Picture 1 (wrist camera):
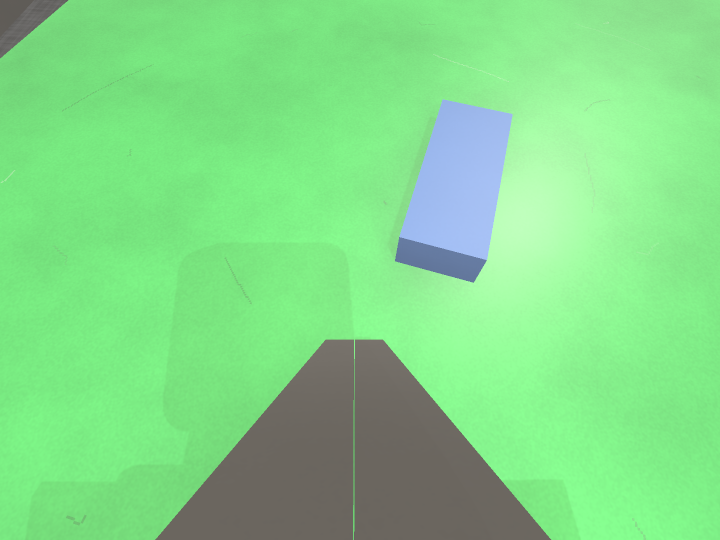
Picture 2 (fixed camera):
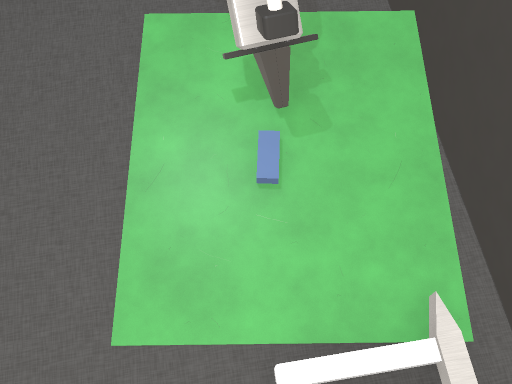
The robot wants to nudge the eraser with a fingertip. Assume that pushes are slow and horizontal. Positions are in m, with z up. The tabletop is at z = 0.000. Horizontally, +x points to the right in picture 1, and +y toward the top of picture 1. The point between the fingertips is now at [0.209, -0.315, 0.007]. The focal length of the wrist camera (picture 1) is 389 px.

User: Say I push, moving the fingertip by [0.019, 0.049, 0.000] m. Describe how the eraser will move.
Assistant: It slides, and turns clockwise by about 5° (seen from above).

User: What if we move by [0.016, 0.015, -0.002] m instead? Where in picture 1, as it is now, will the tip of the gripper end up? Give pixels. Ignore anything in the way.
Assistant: [415, 310]

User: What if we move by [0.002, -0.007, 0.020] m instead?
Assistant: [367, 378]

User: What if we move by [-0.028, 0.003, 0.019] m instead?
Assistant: [212, 327]
